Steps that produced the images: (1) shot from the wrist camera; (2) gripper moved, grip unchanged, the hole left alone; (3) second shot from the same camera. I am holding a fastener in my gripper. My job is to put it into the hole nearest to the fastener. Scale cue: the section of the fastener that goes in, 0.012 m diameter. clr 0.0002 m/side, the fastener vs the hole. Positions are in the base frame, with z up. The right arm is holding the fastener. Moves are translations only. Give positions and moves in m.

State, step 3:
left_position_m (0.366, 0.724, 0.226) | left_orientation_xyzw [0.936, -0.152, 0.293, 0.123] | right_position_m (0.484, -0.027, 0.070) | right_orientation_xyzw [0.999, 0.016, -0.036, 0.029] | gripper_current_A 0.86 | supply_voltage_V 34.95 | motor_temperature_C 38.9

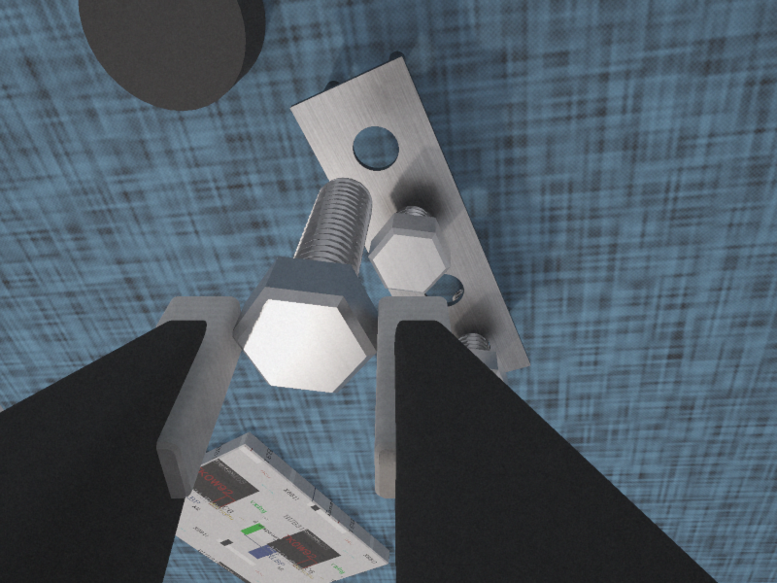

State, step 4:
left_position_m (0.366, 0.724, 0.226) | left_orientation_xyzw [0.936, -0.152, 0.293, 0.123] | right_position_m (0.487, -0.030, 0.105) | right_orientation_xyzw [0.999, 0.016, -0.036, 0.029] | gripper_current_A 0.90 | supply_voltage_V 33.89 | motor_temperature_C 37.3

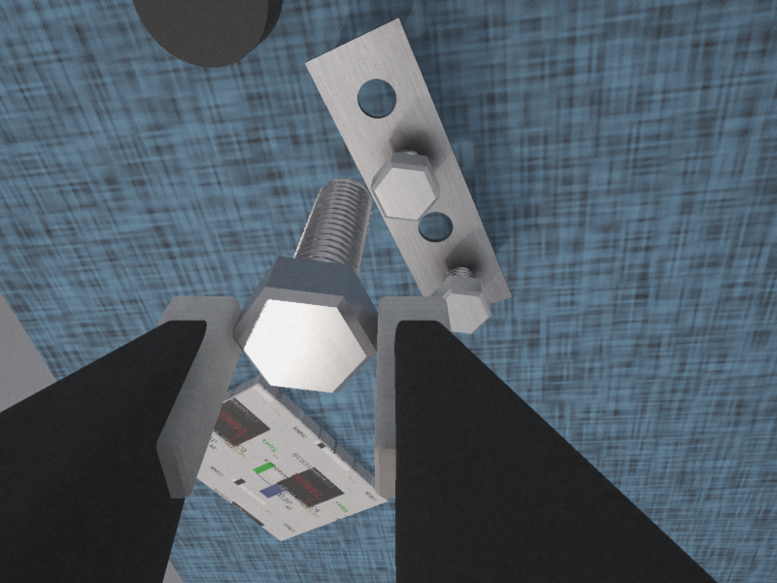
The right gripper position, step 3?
(0.484, -0.027, 0.070)
